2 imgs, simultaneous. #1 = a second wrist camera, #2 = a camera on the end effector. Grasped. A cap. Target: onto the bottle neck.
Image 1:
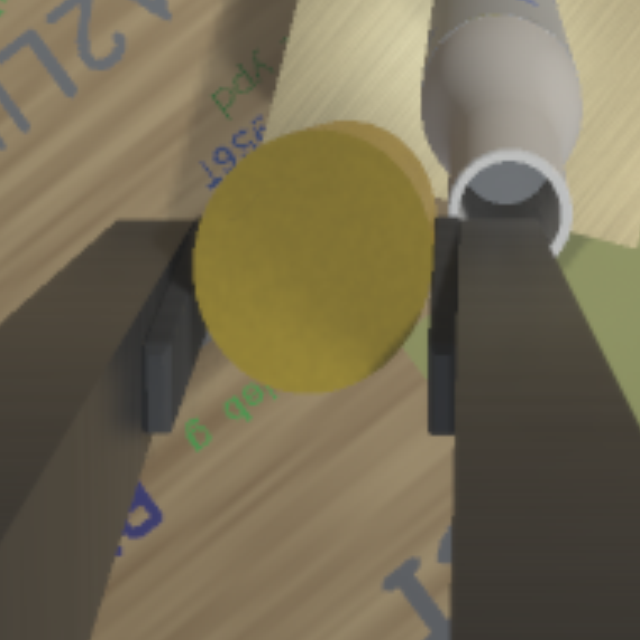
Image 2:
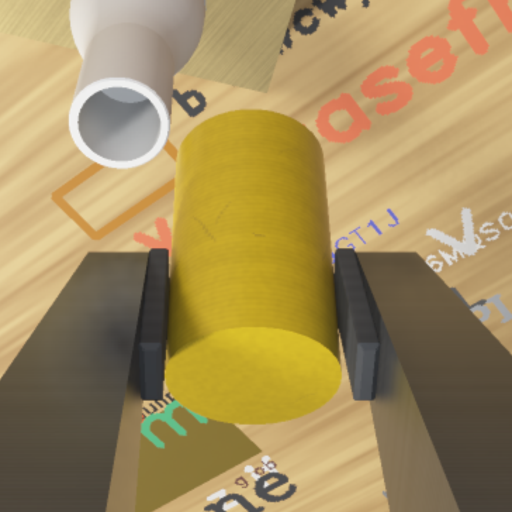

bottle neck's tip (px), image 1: (509, 213)
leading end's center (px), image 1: (344, 218)
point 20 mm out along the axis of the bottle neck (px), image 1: (517, 302)
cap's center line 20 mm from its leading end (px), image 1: (325, 241)
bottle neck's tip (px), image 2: (119, 125)
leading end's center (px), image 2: (249, 162)
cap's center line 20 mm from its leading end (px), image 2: (251, 295)
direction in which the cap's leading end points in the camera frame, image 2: [0.02, -0.76, 0.65]
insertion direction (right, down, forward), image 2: [0.00, -0.56, 0.83]
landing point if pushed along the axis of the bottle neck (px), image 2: (248, 138)
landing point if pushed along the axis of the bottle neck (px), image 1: (350, 194)

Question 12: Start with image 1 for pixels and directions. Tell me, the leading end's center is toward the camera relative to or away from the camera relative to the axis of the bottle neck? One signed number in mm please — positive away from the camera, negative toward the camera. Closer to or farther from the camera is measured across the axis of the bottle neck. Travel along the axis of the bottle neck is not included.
0

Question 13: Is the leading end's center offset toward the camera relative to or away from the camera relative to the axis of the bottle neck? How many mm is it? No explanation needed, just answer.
0 mm

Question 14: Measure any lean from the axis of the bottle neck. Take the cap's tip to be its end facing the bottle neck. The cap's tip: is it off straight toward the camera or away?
Away, by 15°.

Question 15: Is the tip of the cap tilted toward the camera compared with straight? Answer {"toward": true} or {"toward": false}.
{"toward": false}

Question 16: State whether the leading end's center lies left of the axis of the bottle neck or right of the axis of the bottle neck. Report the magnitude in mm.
16 mm left

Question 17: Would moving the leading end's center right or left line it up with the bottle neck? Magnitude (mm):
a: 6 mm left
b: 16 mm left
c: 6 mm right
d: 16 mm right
d

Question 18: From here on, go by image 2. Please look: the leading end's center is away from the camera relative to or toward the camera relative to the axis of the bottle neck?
away

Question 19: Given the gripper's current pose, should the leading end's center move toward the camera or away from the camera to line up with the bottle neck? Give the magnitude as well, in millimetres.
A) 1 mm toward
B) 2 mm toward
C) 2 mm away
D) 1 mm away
A
